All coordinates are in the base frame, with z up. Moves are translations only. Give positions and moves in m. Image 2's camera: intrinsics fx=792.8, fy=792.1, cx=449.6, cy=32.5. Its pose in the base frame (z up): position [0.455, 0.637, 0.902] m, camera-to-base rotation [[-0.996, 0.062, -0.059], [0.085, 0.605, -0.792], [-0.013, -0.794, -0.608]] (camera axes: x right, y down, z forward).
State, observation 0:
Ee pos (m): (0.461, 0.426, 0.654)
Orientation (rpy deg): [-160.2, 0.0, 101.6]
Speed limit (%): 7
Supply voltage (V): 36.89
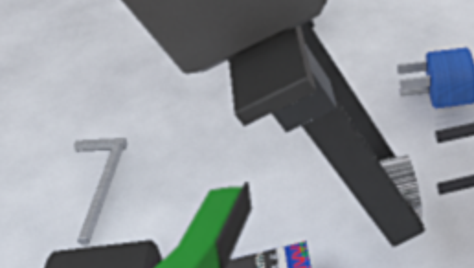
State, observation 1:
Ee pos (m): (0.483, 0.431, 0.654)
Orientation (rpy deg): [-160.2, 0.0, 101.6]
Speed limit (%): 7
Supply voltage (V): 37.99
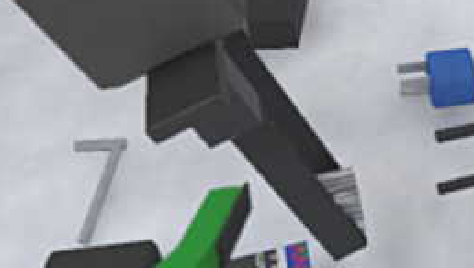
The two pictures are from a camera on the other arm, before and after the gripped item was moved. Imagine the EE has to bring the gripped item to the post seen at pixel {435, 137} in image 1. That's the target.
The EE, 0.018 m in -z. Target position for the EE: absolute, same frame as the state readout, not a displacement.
(0.483, 0.431, 0.636)
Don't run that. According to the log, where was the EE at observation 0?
(0.461, 0.426, 0.654)
